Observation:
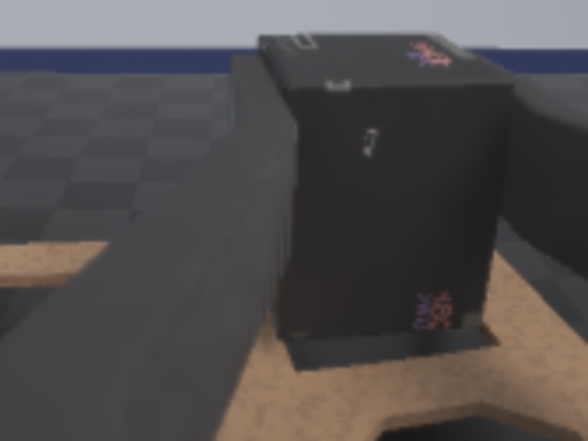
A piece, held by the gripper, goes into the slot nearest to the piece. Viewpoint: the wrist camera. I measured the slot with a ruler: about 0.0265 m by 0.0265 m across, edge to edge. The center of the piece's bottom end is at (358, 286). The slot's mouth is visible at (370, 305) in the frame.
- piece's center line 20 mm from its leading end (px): (370, 144)
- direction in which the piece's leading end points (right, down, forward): [0.02, 0.97, 0.25]
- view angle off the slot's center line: 60 degrees
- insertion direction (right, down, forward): [0.02, 0.97, 0.25]
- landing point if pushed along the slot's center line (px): (358, 294)
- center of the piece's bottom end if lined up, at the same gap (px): (371, 296)
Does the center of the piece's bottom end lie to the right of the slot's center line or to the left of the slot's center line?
left
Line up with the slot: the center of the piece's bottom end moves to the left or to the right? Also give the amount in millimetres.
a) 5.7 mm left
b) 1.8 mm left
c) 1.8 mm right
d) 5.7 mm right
c
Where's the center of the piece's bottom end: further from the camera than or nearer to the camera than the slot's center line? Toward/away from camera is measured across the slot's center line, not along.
further
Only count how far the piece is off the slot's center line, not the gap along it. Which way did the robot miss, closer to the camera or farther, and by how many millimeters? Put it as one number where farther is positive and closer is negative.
+2.6 mm
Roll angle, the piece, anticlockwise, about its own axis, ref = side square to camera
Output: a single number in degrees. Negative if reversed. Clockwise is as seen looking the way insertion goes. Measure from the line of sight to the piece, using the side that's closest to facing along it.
16
